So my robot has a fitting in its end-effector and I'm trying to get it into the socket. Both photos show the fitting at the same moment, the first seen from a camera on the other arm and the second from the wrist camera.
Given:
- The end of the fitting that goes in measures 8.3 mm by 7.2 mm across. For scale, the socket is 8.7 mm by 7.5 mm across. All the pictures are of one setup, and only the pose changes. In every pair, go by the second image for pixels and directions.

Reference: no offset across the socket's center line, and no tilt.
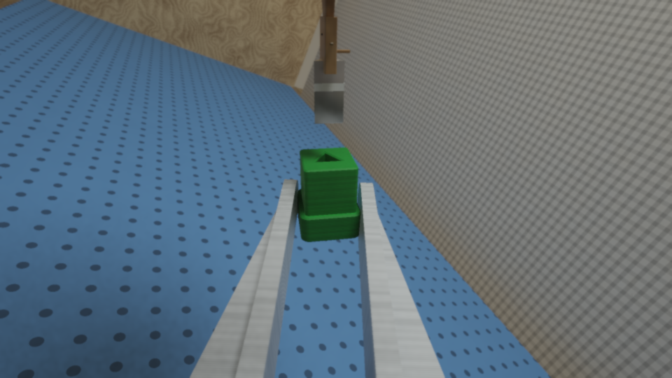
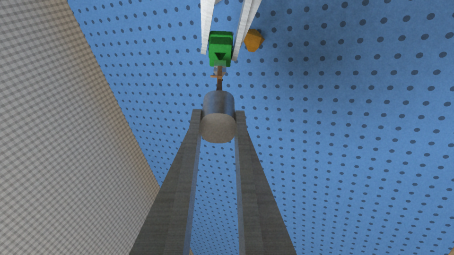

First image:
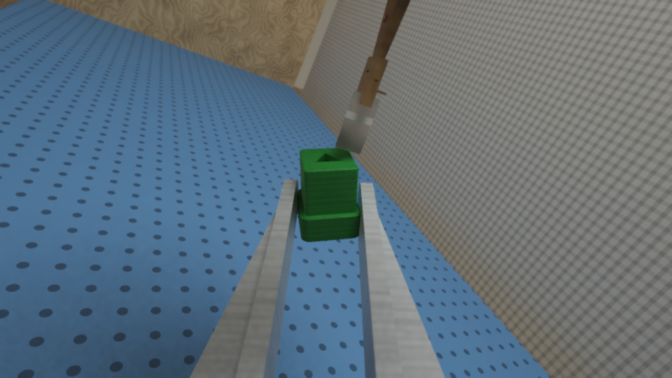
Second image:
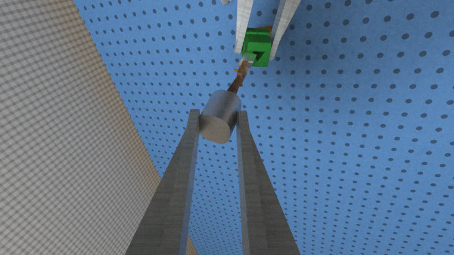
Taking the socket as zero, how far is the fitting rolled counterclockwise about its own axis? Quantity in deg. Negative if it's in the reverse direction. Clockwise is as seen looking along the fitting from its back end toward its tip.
0
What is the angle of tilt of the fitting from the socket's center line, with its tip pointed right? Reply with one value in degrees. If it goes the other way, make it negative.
21
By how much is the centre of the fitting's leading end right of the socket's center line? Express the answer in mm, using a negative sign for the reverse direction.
-5.1
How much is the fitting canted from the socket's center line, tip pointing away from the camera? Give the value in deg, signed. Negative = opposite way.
0
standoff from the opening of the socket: 2.8 mm

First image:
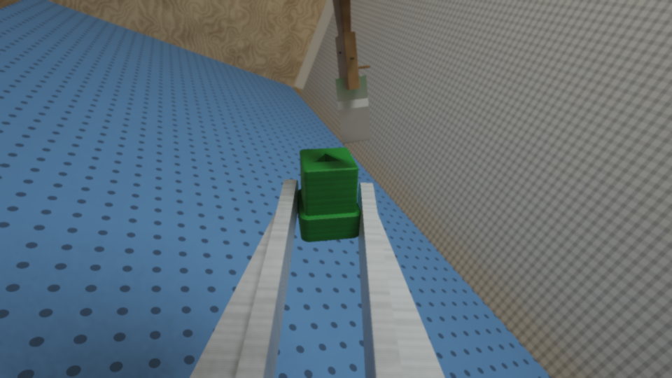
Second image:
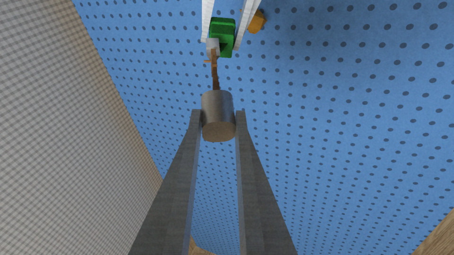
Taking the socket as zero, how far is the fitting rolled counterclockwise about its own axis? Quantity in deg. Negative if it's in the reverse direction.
2
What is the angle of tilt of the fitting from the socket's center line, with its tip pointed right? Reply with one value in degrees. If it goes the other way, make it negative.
-6
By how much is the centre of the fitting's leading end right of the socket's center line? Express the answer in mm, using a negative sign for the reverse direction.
-6.6
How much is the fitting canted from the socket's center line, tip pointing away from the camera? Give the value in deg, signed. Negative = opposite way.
-10
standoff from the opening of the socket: 8.1 mm

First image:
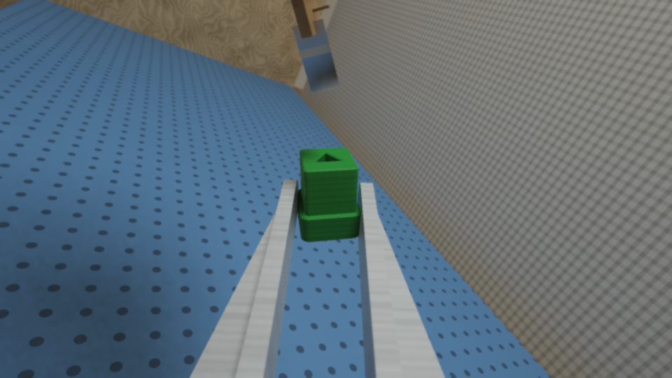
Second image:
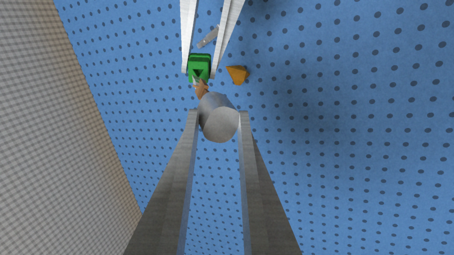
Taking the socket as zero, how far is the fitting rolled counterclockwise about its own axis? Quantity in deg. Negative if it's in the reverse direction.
-24
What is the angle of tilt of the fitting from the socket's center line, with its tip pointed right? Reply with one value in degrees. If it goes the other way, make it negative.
-15
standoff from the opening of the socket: 21.6 mm

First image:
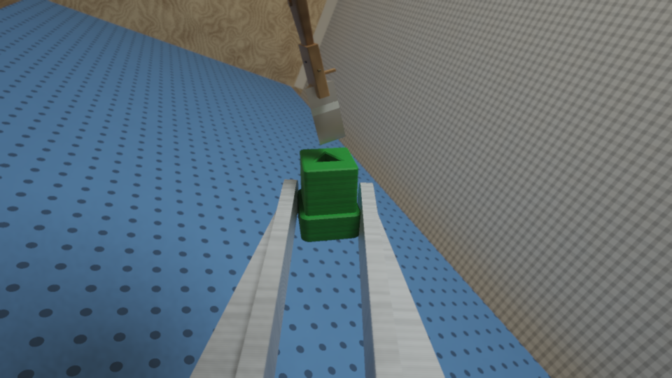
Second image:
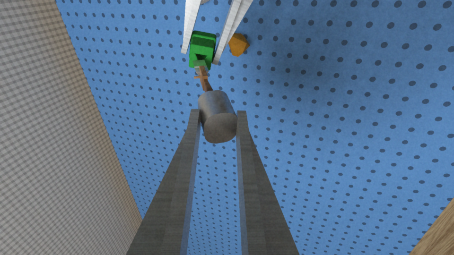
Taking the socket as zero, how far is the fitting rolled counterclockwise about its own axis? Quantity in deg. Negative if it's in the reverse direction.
9
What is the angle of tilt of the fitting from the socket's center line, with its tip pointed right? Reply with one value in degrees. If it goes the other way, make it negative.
-14
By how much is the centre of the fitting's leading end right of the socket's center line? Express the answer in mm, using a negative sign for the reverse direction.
-1.0
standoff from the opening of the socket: 5.8 mm

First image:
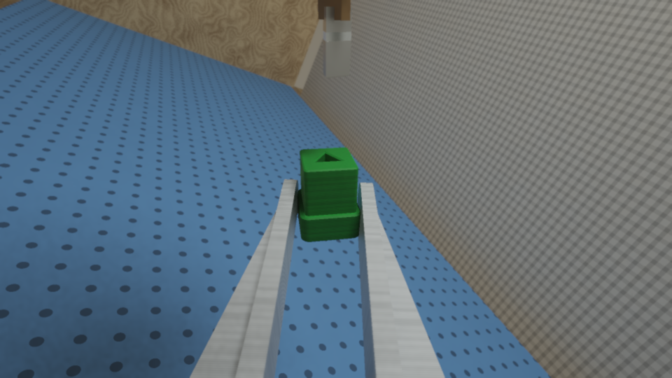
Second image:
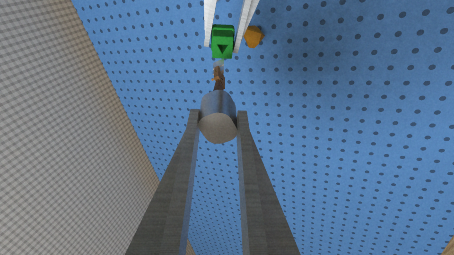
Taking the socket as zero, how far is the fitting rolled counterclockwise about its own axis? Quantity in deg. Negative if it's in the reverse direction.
27
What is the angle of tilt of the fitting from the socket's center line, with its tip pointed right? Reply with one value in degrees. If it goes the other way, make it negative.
0
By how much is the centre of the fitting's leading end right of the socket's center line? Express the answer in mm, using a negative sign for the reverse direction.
-1.6
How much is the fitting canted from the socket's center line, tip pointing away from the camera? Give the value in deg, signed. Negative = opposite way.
0
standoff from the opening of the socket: 24.3 mm
